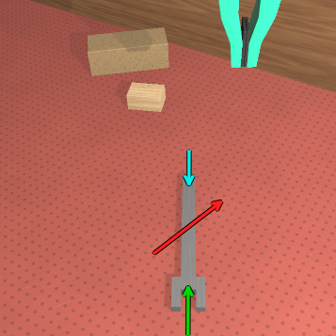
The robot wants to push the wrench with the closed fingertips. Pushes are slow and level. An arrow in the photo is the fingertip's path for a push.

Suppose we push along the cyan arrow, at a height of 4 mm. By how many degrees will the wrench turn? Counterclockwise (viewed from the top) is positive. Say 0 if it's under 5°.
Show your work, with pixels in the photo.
The push goes from (189, 151) to (188, 184).
In the photo, it goes mostly down.
The center of mass is at (188, 241).
The push's line passes through the center of mass.
Pushing down, through the center of mass, slides it with almost no turn.
Answer: 0
